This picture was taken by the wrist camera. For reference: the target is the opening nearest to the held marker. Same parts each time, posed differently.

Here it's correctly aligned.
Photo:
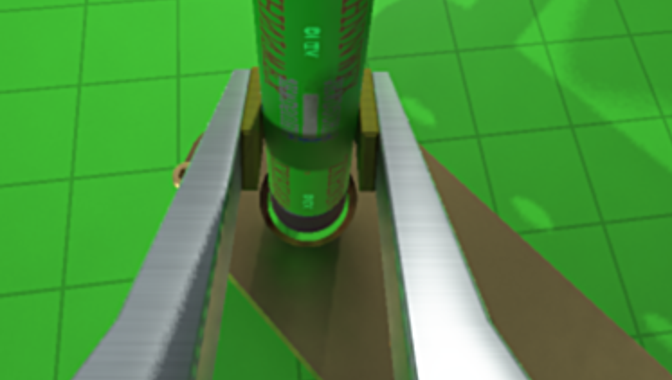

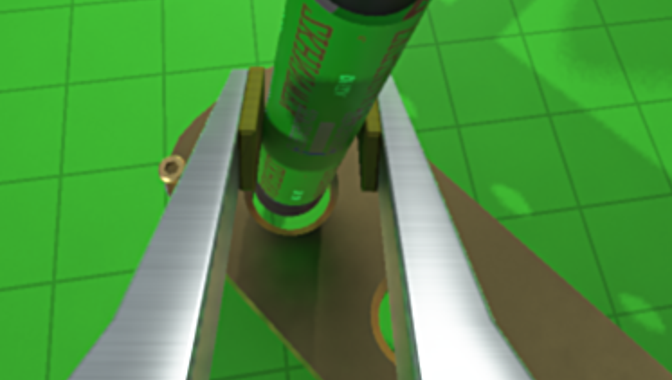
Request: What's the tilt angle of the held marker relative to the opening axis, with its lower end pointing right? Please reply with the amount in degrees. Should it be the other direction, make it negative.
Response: -6
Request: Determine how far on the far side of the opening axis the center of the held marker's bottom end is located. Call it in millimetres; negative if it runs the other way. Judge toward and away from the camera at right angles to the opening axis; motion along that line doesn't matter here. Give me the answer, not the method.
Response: +0.4
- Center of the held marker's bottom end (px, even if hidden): (289, 179)
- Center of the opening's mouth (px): (291, 186)

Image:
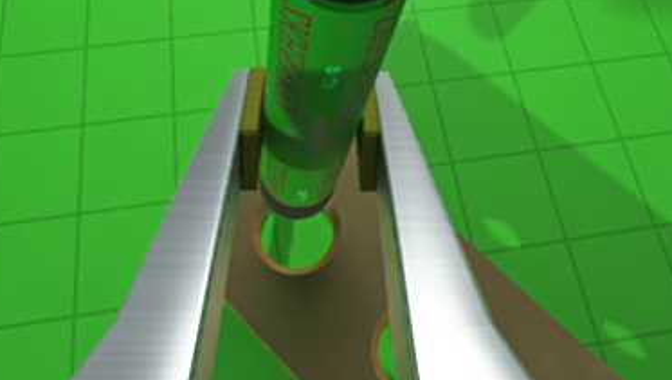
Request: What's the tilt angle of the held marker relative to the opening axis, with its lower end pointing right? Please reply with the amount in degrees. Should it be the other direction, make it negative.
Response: -3
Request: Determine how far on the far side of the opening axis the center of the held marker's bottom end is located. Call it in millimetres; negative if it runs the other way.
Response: +2.8
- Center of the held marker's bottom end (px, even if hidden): (297, 182)
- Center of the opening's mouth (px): (296, 228)

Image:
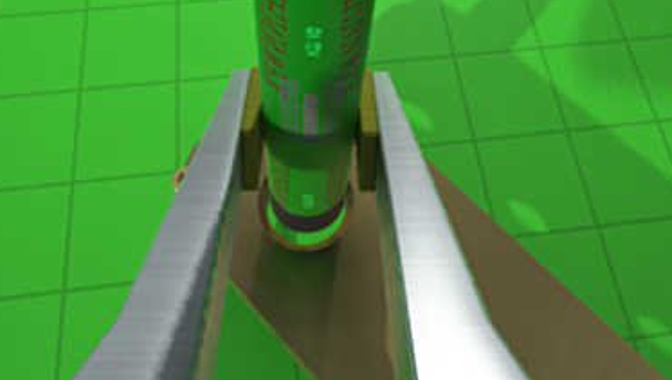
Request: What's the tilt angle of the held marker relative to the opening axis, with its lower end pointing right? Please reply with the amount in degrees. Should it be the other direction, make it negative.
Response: 0
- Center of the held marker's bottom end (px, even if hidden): (307, 196)
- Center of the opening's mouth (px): (306, 201)

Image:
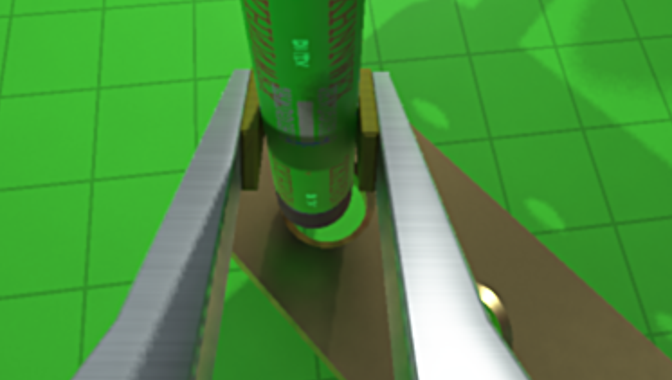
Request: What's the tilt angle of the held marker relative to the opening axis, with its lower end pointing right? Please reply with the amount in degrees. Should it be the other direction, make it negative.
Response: +2
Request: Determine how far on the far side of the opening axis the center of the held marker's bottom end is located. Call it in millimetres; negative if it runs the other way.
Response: 0.0
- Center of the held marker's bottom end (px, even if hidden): (314, 192)
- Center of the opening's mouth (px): (327, 198)

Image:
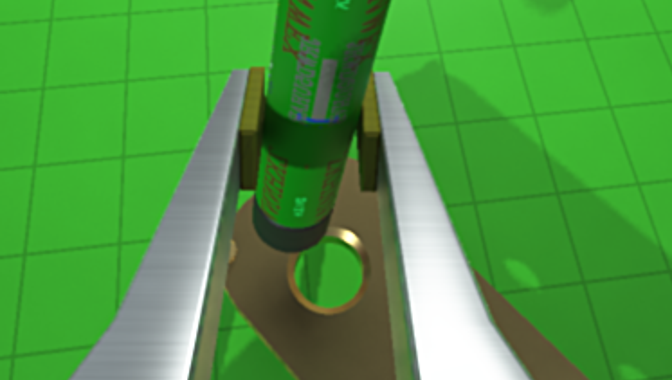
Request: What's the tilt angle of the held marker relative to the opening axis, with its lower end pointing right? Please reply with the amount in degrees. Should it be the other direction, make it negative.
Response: -6
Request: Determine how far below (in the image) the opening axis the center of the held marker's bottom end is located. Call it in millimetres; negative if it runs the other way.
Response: +0.2
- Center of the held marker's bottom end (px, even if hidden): (290, 217)
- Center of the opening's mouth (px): (329, 269)

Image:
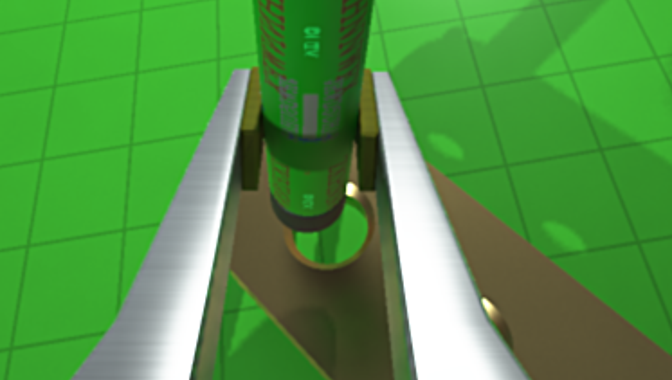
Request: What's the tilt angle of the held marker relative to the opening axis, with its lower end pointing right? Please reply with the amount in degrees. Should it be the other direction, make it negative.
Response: -6
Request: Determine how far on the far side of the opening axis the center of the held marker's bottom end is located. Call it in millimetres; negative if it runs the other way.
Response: +0.8
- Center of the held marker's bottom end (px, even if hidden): (308, 196)
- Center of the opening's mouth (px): (328, 222)

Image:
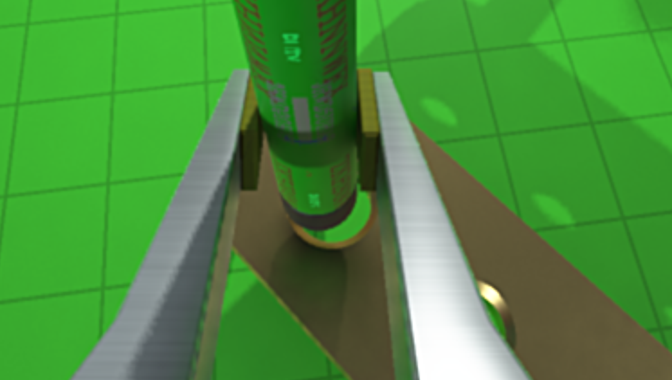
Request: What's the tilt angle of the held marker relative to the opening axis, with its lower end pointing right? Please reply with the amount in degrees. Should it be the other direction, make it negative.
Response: +1
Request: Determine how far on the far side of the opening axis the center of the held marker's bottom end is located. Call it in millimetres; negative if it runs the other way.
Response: -0.7
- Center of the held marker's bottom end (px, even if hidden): (319, 194)
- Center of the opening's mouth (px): (332, 199)
